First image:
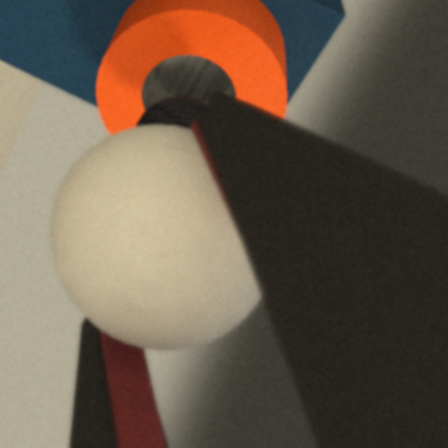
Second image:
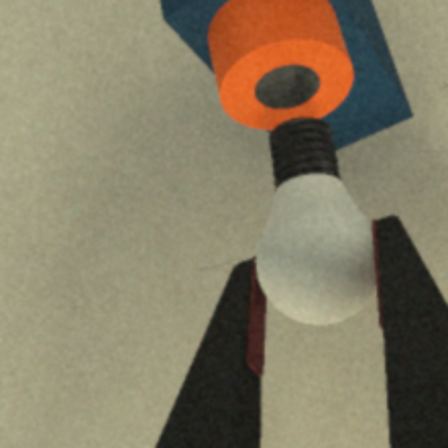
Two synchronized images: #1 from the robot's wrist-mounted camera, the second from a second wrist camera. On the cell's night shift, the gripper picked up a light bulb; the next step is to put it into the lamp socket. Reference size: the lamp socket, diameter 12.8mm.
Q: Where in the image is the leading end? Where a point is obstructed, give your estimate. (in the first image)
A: (181, 138)
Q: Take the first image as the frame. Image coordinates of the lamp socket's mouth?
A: (188, 97)
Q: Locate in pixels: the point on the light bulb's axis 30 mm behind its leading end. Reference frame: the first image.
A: (154, 258)
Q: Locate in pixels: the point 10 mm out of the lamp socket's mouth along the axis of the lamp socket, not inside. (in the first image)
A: (181, 131)
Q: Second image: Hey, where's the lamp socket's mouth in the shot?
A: (287, 87)
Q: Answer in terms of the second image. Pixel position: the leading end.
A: (300, 133)
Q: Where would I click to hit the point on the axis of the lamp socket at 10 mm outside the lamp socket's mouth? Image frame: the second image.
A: (298, 128)
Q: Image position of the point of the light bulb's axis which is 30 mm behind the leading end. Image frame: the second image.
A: (323, 285)
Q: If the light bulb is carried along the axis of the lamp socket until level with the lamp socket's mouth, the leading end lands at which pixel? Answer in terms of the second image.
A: (287, 86)
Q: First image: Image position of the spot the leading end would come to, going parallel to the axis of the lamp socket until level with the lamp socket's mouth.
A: (189, 99)
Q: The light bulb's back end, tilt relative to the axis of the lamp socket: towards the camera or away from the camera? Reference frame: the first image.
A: Towards
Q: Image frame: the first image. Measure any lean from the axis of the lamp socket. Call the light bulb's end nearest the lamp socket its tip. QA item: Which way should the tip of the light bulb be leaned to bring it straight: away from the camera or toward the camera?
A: The tip should be leaned 6.6° toward the camera.
